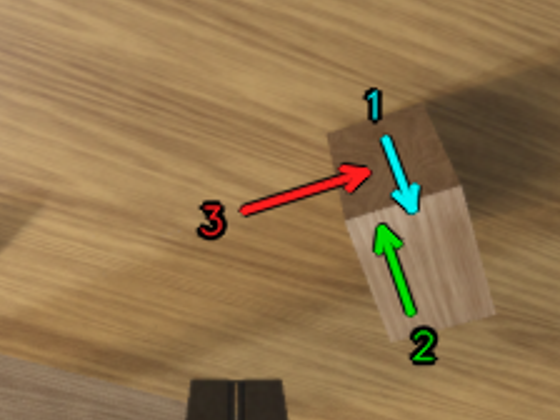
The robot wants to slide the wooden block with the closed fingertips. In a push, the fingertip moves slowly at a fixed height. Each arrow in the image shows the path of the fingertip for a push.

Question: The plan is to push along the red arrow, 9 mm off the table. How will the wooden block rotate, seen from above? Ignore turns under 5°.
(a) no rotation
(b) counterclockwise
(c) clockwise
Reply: c
